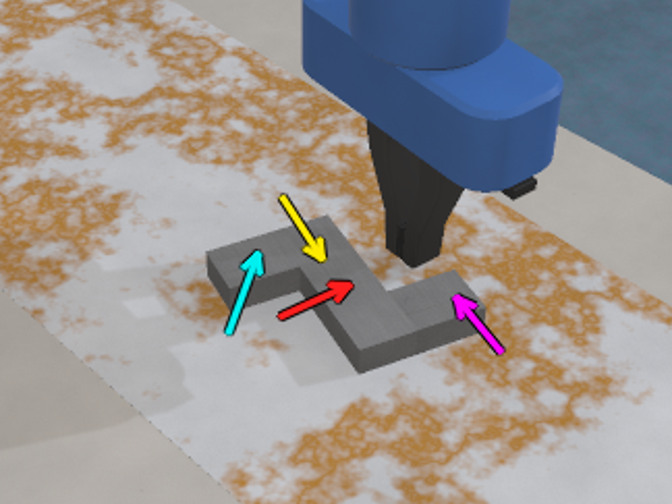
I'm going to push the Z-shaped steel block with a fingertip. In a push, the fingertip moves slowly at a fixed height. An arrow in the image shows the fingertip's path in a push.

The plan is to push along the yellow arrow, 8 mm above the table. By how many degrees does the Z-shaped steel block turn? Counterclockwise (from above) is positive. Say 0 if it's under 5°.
0
